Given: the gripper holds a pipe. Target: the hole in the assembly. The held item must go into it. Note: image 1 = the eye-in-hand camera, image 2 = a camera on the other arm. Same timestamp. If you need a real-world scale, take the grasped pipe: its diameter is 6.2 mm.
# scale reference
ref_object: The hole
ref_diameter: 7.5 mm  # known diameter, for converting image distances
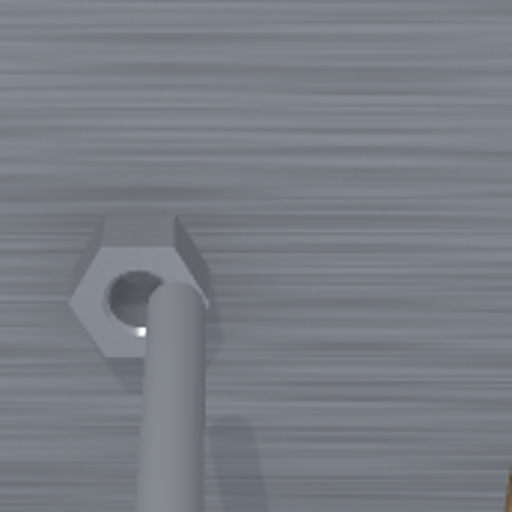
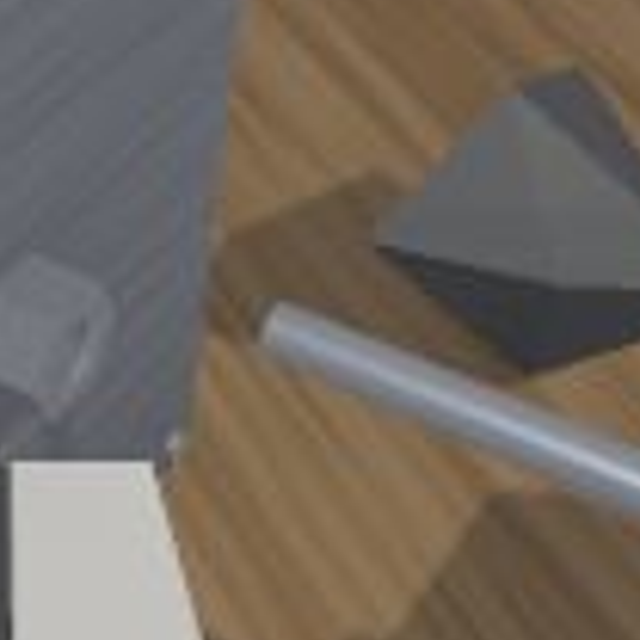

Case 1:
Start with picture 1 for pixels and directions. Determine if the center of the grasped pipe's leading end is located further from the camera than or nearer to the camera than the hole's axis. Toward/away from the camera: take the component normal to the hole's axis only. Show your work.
Picture 1: tip at (176, 307), hole at (138, 303)
Picture 2: tip at (272, 328), hole at (75, 354)
Let g be the gap along the axis, d the offset away from picture 1's camera, and s the offset to the right in picture 1
s ≈ 4.4 mm
In picture 1 it looks 0.1 mm out along the axis: 0.47 g + 0.88 d - 0.02 s = 0.1
In picture 2 it looks 18.0 mm out along the axis: 0.93 g + 0.25 d + 0.28 s = 18.0
Solving: g = 21.0 mm, d = -11.0 mm
So: nearer

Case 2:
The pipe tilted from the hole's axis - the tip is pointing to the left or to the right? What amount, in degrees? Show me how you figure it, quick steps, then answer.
Tip at (176, 307)
30 mm back along its center line: (171, 460)
If it were straight, that would be at (171, 460)
The difference has a component of 0.0 px to the left
At about 10.57 px/mm, that's 0.0 / 10.57 = 0.0 mm
Its tail end leans asin(0.0 / 30) = 0° that way
So: 0 degrees
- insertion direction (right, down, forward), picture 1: [0.01, -0.64, 0.77]
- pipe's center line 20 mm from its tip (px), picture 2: (445, 401)
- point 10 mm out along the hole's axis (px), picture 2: (151, 388)
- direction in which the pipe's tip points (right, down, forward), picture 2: [-0.82, -0.39, 0.42]
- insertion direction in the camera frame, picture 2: [-0.82, -0.39, 0.42]
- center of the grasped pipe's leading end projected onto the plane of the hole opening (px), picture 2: (104, 256)
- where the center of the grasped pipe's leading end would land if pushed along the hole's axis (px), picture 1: (179, 222)
